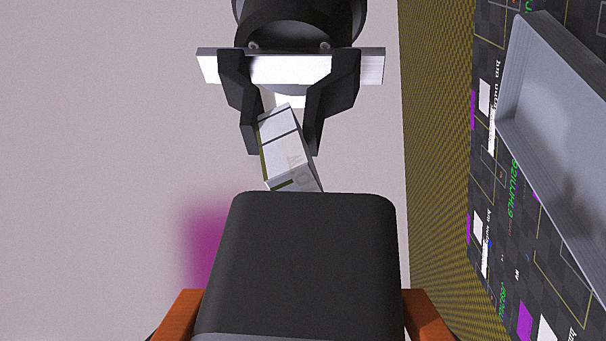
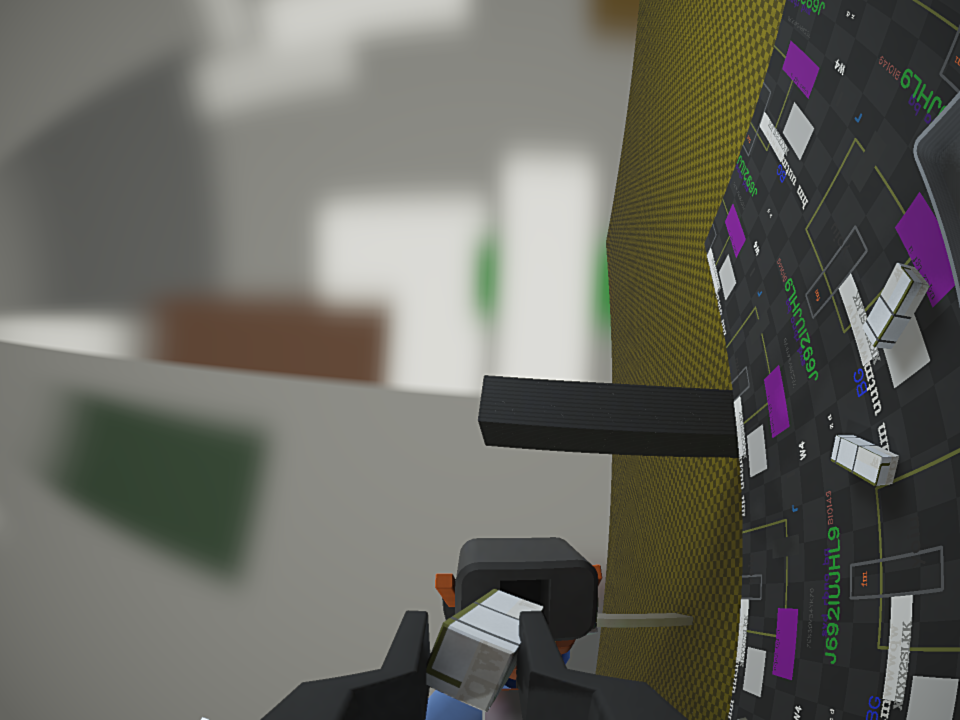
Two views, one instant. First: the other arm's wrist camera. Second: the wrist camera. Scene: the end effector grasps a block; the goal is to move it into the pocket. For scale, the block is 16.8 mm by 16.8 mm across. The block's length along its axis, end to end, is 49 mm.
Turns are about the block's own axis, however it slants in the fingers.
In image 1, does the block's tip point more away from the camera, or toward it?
Toward
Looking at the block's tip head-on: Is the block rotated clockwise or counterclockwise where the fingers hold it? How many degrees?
20° counterclockwise
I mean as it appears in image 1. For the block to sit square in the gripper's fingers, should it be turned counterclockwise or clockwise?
Clockwise
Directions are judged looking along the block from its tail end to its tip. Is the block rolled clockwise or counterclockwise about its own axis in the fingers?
Clockwise
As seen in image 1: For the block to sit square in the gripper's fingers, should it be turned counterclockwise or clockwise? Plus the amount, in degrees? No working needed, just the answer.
20° clockwise
